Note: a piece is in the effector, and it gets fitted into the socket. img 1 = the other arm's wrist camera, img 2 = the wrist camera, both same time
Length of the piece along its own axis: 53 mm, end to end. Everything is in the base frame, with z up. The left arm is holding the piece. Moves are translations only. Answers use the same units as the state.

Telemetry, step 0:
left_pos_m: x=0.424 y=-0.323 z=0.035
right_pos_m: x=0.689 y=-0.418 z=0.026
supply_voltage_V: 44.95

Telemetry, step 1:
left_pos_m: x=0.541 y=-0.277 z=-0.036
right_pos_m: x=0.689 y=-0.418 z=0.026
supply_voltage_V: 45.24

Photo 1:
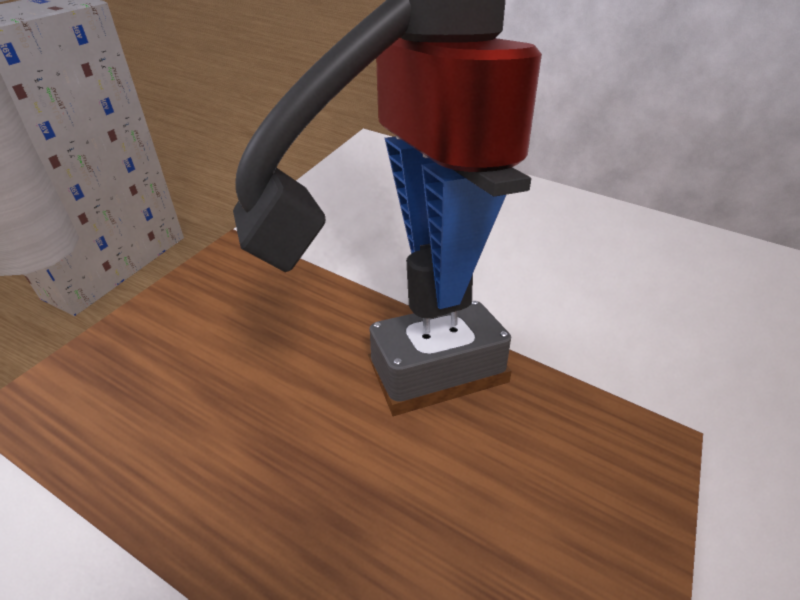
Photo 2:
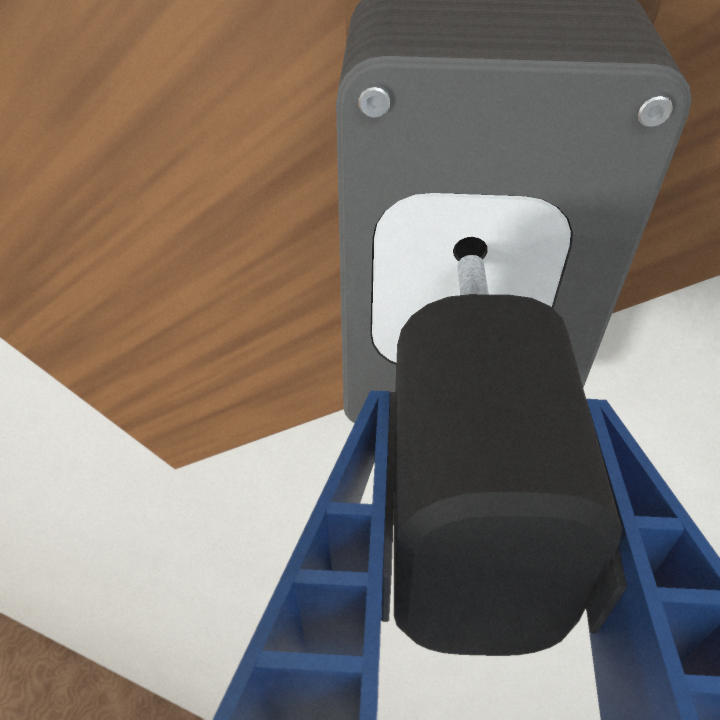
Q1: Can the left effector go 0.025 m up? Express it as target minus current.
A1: x=0.000 y=0.000 z=0.025
